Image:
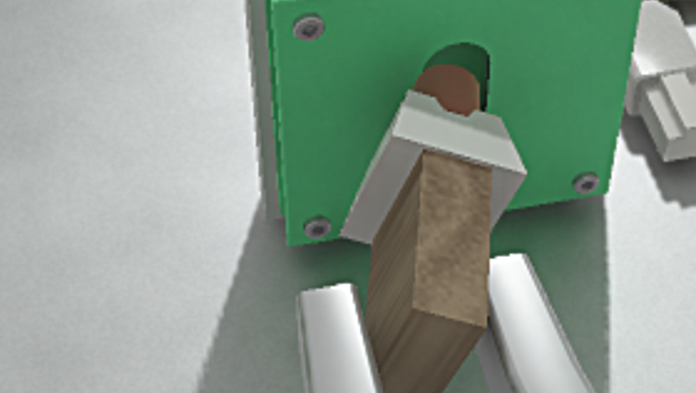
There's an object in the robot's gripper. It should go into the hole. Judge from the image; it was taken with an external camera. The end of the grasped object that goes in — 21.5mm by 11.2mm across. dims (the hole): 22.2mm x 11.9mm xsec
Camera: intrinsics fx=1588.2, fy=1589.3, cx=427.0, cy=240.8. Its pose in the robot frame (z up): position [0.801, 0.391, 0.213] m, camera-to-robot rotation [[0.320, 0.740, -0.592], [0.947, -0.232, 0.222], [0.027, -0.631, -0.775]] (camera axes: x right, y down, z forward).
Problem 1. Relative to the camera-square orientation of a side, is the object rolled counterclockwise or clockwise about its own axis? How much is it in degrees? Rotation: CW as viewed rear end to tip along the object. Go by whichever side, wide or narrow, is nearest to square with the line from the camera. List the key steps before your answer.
Across its tip, its midline runs from (407, 96) to (465, 114)
Square to the camera, that would run from (406, 103) to (467, 107)
So it's rolled about 18° clockwise
Final answer: 18° clockwise

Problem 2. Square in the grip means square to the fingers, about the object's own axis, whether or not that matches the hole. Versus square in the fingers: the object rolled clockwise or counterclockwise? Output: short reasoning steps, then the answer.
Across its tip, its midline runs from (407, 96) to (465, 114)
Square in the fingers, that would run from (406, 103) to (467, 107)
So it's rolled about 19° clockwise
Final answer: clockwise

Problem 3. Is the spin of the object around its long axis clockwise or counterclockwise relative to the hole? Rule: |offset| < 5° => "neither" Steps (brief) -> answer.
Across its tip, its midline runs from (407, 96) to (465, 114)
Matched to the hole, that would run from (406, 103) to (467, 107)
So it's rolled about 19° clockwise
Final answer: clockwise

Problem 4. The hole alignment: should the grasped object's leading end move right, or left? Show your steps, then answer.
Tip at (436, 105), hole at (455, 89)
Gap along the axis ≈ 2.1 mm
Pushed straight in, it lands at (433, 97)
Its miss has a component of 22.6 px left
Scale that way ≈ 5.78 px/mm
Offset = 22.6 / 5.78 = 3.9 mm
Final answer: right

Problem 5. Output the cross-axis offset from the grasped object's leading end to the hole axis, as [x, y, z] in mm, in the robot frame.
[0.3, 3.8, 1.0]

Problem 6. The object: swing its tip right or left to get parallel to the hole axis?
left

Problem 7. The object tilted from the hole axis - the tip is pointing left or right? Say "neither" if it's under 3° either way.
right

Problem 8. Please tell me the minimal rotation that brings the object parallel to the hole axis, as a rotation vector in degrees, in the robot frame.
[0, 0, 16]

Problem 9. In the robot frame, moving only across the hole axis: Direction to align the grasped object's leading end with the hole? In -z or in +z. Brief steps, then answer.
Move right ≈ 3.9 mm, along [0.09, 0.96, 0.26]
Move away from the camera ≈ 0.0 mm, along [0.02, 0.26, -0.97]
z: 3.9 × 0.26 + 0.0 × -0.97 = 1.0 mm
Final answer: +z
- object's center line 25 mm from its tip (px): (429, 216)
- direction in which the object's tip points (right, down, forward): [0.05, -0.77, 0.63]
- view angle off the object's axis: 46°
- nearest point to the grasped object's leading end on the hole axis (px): (458, 98)
